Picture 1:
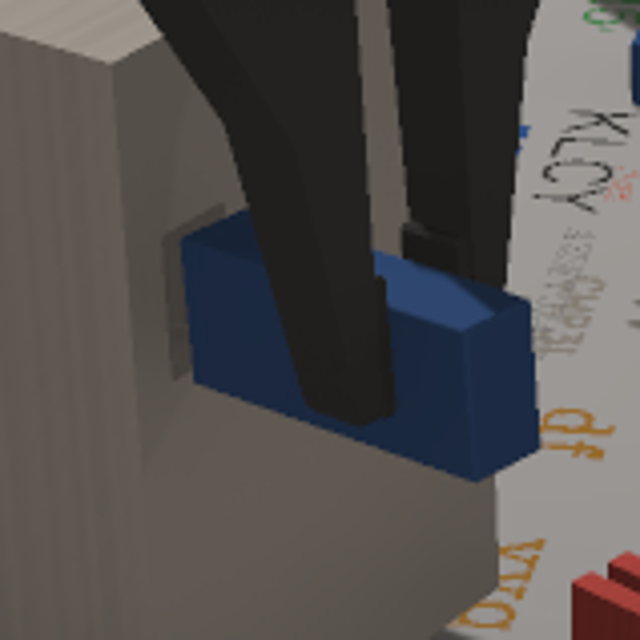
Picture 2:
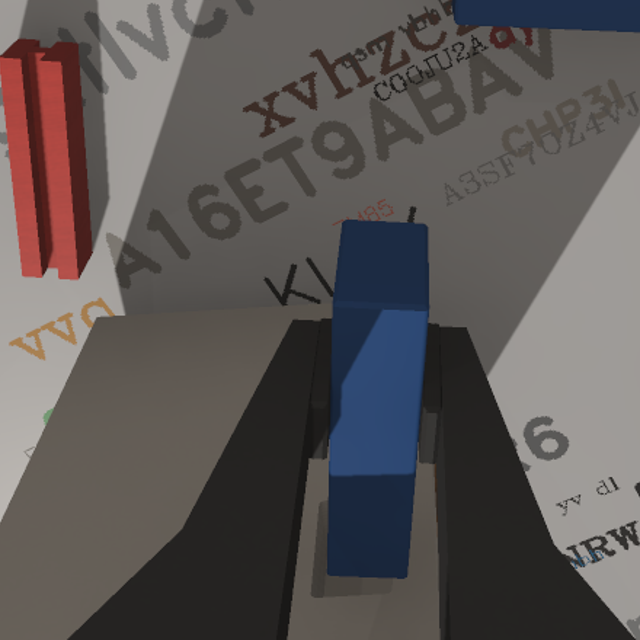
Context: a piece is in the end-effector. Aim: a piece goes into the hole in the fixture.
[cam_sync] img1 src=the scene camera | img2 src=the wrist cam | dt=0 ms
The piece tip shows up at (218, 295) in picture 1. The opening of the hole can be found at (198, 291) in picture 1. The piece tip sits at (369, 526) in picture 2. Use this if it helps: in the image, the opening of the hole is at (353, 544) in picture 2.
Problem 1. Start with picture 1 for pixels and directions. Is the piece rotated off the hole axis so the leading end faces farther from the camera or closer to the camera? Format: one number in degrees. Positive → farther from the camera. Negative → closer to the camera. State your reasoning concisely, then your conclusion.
If it were straight, the piece would be seen about 54° from end-on
It's seen about 46° from end-on
Its rear end leans 54 - 46 = 8° closer to the camera, so its leading end points farther from the camera
Answer: 8

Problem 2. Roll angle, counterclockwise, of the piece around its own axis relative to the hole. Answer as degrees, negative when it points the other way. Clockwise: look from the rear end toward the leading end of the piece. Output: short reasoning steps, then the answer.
Across its leading end, its midline runs from (211, 225) to (225, 364)
Matched to the hole, that would run from (210, 226) to (226, 363)
So it's rolled about 1° clockwise
Answer: -1

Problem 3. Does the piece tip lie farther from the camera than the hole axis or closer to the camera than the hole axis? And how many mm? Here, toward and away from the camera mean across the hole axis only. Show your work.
Picture 1: leading end at (218, 295), hole at (198, 291)
Picture 2: leading end at (369, 526), hole at (353, 544)
Let g be the gap along the axis, d the offset away from picture 1's camera, and s the offset downward in picture 1
s ≈ -0.3 mm
In picture 1 it looks 2.1 mm out along the axis: 0.81 g + 0.59 d = 2.1
In picture 2 it looks 2.3 mm across the axis (right is positive): -0.76 d + 0.65 s = 2.3
Solving: g = 5.0 mm, d = -3.3 mm
Answer: closer, 3.3 mm
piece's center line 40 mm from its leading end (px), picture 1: (498, 390)
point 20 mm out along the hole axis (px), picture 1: (348, 339)
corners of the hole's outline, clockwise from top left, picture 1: (161, 236), (224, 200), (233, 345), (171, 383)
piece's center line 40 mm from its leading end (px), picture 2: (383, 266)
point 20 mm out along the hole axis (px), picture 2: (339, 424)
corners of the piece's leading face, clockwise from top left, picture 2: (339, 480), (404, 482), (403, 578), (330, 575)
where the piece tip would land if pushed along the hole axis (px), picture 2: (372, 555)
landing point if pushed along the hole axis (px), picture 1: (181, 283)
